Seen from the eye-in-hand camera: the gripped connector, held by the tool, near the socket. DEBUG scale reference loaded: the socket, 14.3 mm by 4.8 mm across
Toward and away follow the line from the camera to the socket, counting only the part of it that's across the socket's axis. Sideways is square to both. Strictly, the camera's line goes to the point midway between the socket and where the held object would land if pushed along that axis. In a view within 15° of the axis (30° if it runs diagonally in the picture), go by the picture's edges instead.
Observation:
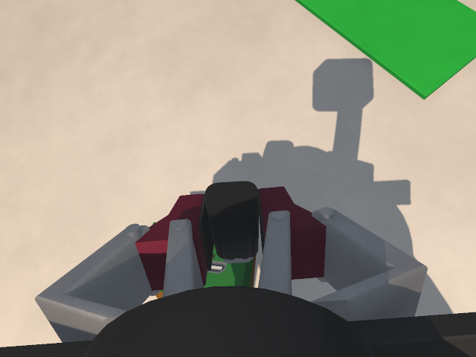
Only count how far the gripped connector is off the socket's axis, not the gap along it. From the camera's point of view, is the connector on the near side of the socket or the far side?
The near side.
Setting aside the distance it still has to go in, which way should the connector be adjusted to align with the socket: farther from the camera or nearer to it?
Farther
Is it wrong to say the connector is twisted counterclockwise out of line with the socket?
No
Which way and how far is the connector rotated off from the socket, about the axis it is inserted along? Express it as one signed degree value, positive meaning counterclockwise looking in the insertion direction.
+12°
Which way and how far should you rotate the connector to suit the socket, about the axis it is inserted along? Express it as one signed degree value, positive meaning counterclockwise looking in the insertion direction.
-12°
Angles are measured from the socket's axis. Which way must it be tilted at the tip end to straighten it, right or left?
right
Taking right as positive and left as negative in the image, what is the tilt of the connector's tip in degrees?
-8°
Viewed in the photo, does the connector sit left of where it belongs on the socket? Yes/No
No
